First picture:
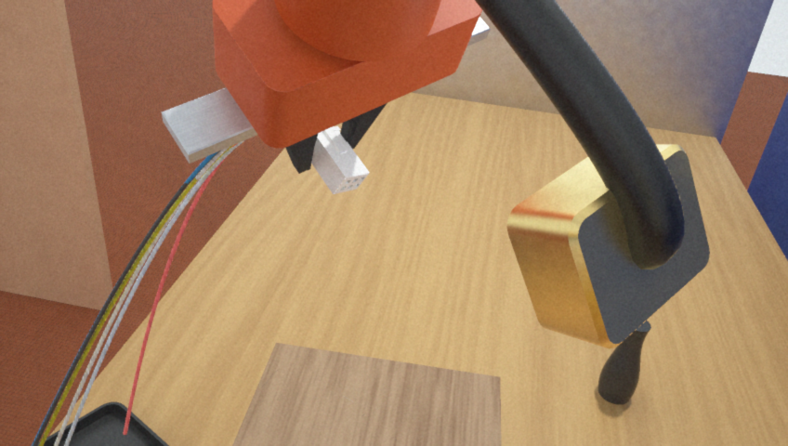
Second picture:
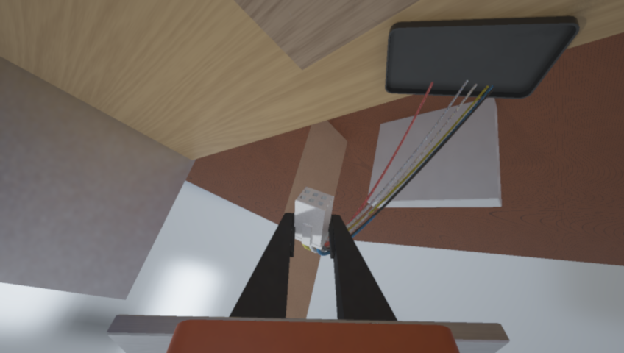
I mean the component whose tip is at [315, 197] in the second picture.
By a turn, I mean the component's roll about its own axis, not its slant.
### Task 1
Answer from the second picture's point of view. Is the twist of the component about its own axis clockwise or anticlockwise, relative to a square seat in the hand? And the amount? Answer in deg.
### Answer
26 degrees clockwise
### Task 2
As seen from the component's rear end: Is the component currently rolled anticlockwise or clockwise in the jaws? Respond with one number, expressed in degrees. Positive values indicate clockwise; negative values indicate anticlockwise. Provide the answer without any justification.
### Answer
-26
